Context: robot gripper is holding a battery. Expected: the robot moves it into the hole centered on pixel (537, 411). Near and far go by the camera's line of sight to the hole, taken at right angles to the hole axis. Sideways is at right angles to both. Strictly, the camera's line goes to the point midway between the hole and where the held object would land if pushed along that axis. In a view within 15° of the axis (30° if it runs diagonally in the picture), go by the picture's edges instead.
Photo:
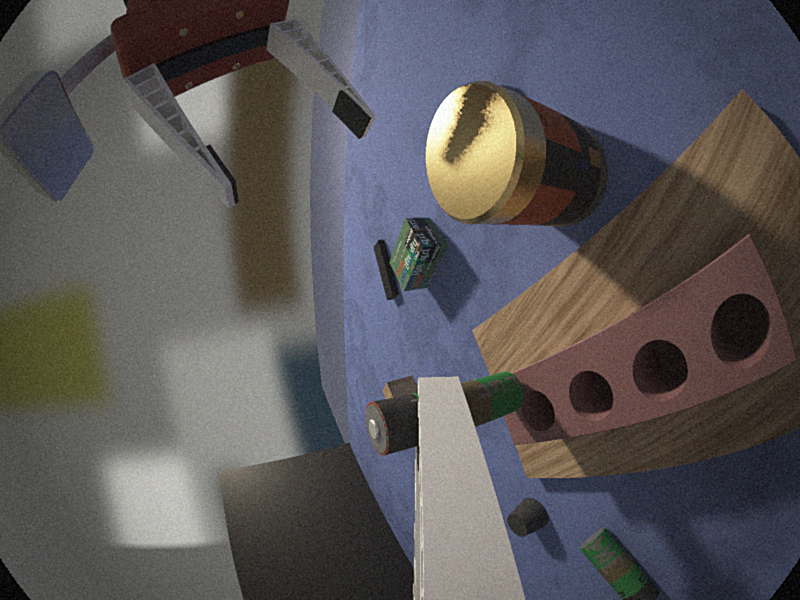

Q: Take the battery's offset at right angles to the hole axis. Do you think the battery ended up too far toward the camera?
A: No

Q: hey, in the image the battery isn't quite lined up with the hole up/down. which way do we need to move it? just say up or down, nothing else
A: down

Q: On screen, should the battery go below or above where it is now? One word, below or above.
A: below

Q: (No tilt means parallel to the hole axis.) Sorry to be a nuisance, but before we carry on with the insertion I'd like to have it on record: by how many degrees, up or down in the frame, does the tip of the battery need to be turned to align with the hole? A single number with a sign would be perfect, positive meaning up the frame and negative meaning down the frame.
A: +4°

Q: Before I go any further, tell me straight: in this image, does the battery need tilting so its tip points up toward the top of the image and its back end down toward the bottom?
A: Yes

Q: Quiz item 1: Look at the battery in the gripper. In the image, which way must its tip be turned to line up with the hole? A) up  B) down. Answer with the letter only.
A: A

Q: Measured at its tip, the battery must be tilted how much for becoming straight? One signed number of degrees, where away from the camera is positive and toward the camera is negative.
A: -6°

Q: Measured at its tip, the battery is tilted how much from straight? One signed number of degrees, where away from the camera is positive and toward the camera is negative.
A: +6°
